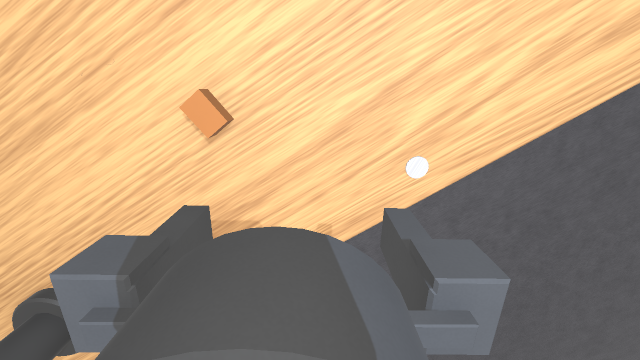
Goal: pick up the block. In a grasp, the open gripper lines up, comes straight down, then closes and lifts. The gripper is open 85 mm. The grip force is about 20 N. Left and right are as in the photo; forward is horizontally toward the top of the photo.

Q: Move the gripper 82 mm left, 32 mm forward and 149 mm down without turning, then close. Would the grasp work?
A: Yes.

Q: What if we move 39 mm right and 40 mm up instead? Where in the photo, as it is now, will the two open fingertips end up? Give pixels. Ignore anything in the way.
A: [280, 275] and [511, 277]

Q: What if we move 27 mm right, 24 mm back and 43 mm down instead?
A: [279, 226] and [403, 227]

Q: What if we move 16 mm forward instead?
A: [208, 194] and [383, 197]

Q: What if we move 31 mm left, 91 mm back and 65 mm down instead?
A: [215, 286] and [318, 287]

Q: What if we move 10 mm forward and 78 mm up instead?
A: [77, 352] and [462, 354]

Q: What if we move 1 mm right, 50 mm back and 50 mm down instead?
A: [247, 254] and [362, 255]

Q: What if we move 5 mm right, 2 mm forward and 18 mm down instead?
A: [232, 206] and [382, 208]
